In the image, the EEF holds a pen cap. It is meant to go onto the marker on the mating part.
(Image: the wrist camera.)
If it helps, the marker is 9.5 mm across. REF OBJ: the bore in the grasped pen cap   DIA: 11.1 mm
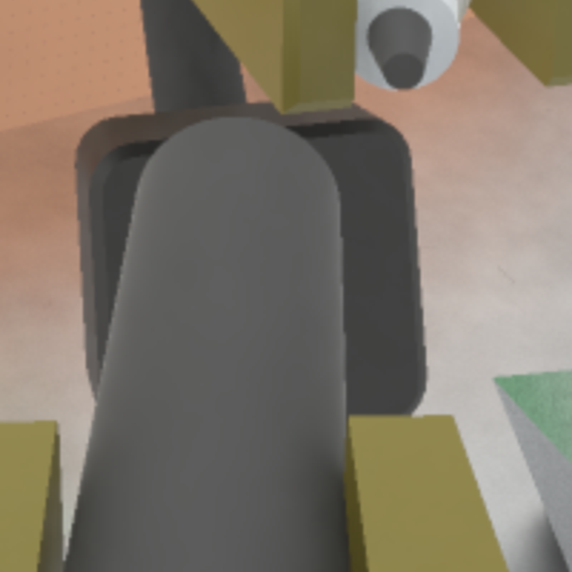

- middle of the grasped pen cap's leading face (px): (238, 205)
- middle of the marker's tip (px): (403, 71)
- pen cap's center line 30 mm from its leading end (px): (210, 548)
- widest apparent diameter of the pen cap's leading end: 203 px
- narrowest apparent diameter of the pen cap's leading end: 177 px
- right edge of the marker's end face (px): (424, 71)
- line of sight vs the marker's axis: 28.6°
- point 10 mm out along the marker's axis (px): (412, 149)
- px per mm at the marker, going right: 14.5
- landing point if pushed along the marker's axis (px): (240, 177)
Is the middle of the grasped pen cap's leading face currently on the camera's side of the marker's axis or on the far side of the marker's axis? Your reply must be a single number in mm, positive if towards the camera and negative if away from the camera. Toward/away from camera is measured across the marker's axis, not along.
-8.3
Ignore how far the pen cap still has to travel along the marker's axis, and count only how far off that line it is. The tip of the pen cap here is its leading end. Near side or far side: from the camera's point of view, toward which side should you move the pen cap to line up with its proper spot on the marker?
Near side
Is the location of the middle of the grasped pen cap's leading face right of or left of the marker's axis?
left
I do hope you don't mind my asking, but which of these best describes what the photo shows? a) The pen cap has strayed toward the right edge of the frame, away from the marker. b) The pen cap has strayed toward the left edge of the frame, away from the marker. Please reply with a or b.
b
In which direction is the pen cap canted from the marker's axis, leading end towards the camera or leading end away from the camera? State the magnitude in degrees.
0.0°
